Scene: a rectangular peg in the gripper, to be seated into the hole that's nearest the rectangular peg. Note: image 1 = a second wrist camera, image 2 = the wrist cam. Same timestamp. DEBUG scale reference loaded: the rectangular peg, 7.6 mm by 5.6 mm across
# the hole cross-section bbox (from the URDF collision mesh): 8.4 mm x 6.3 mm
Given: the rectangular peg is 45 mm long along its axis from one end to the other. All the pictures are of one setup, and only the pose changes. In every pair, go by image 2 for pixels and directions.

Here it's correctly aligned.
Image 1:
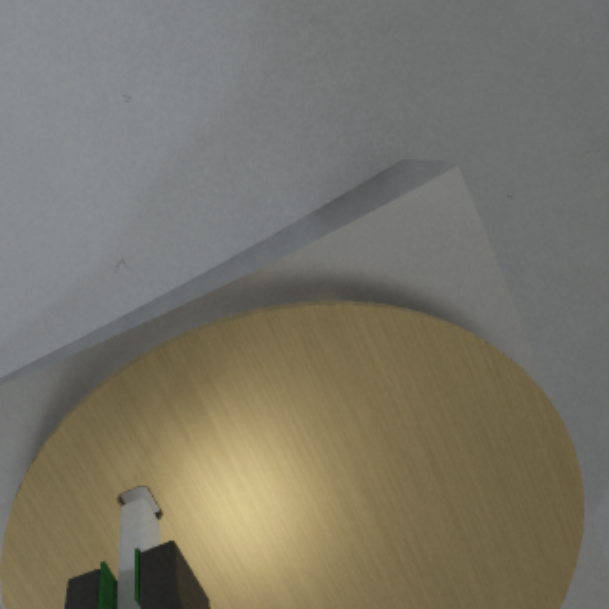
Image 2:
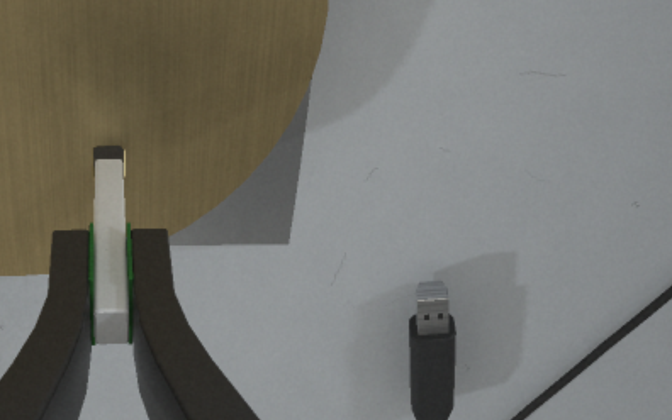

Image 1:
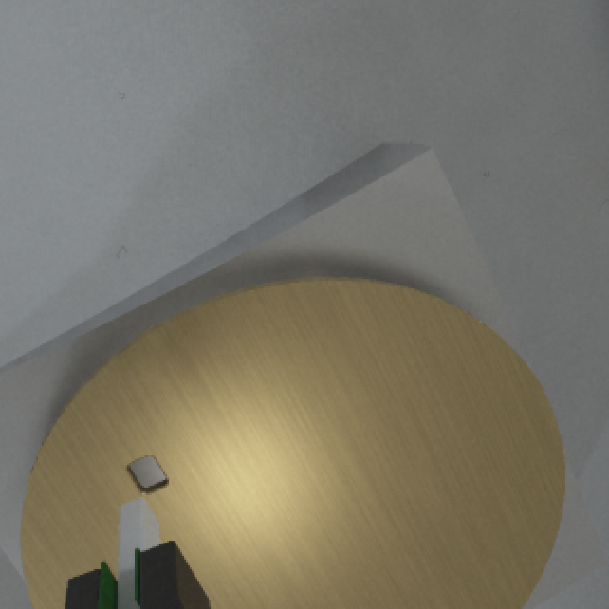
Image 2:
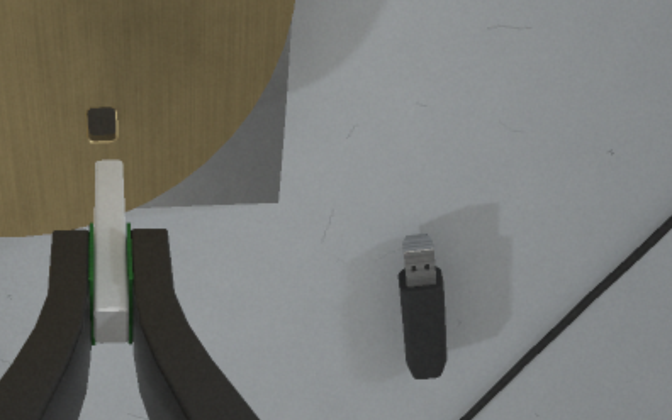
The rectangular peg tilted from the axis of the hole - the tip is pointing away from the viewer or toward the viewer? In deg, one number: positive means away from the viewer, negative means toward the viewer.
0
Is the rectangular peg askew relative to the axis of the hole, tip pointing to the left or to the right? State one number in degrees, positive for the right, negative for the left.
0
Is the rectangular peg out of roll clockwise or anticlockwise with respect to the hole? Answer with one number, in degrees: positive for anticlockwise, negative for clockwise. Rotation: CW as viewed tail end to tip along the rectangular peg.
-2
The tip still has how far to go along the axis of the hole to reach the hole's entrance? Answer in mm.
18.8 mm
